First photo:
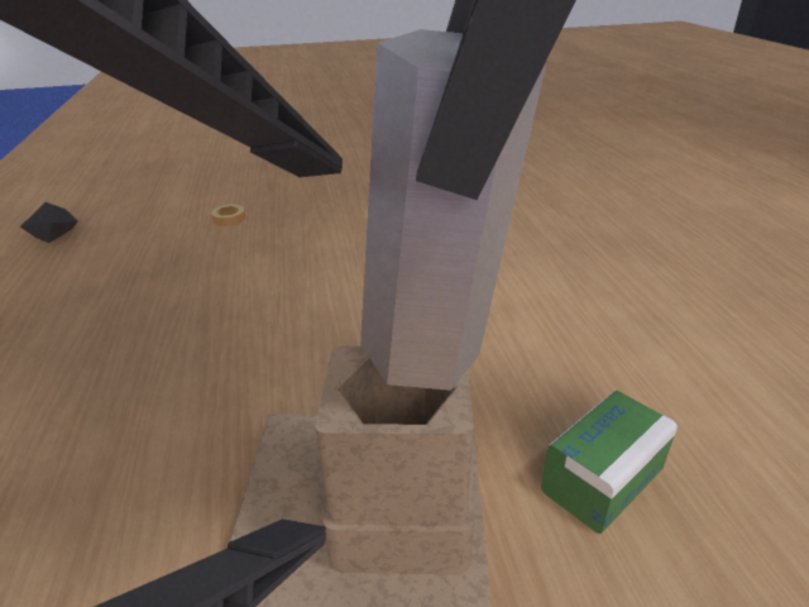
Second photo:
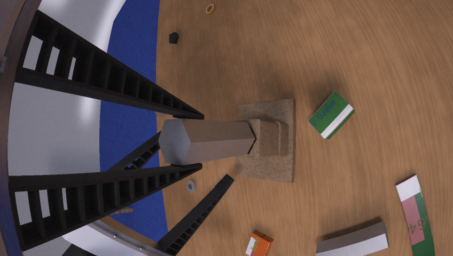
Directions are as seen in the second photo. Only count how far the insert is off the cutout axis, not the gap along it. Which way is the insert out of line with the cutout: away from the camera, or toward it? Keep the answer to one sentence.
It is out of line toward the camera.
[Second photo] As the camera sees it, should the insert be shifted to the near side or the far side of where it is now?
the far side
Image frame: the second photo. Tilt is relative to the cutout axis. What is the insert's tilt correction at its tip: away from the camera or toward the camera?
The tip needs 6° toward the camera.
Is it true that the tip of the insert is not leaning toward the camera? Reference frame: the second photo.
Yes
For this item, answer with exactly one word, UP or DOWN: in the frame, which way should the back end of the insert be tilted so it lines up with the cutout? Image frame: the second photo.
UP
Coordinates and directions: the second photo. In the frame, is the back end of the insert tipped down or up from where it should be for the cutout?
down
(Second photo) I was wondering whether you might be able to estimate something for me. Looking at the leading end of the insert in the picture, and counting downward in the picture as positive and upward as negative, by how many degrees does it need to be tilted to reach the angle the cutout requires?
+4°
